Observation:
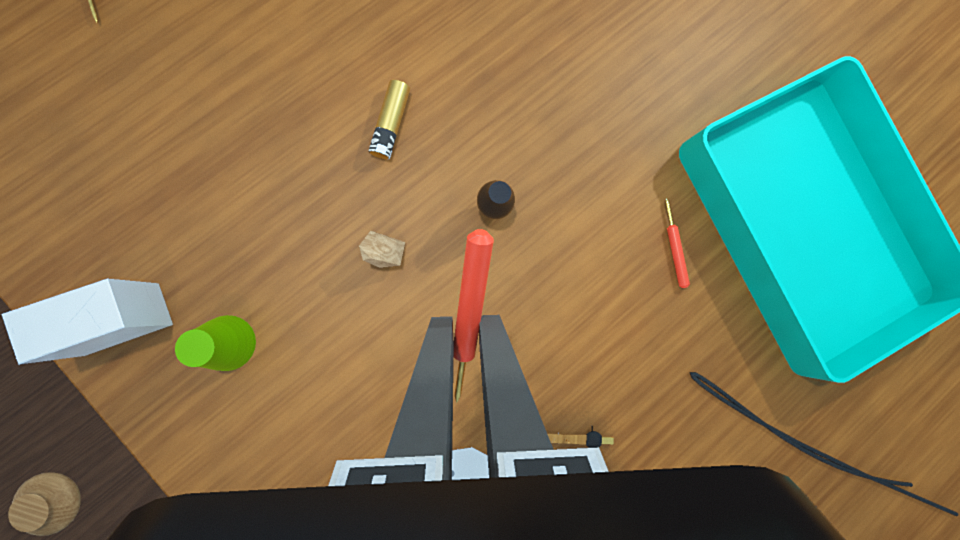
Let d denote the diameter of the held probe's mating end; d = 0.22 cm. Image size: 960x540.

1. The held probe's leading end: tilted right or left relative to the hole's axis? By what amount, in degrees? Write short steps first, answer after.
Leading end at [456, 402]
50 mm back along its center line: [474, 276]
If it were straight, that would be at [468, 270]
The difference has a component of 7.2 px right
At about 3.54 px/mm, that's 7.2 / 3.54 = 2.0 mm
Its back end leans asin(2.0 / 50) = 2° that way, so its leading end points left
Answer: 2° left

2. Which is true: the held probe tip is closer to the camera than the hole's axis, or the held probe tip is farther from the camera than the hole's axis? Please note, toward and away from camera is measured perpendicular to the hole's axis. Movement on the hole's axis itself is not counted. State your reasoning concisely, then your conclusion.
Leading end at [456, 402], hole at [450, 473]
Gap along the axis ≈ 26.2 mm
Pushed straight in, it lands at [451, 457]
Its miss has a component of 15.9 px farther from the camera
Scale that way ≈ 2.34 px/mm
Offset = 15.9 / 2.34 = 6.8 mm
Answer: farther

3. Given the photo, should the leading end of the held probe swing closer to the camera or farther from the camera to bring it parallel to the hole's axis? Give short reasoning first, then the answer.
If it were straight, the held probe would be seen about 47° from end-on
It's seen about 43° from end-on
Its back end leans 47 - 43 = 4° closer to the camera, so its leading end points farther from the camera
Answer: closer

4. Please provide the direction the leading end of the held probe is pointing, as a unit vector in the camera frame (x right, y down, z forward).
[-0.14, 0.84, 0.52]
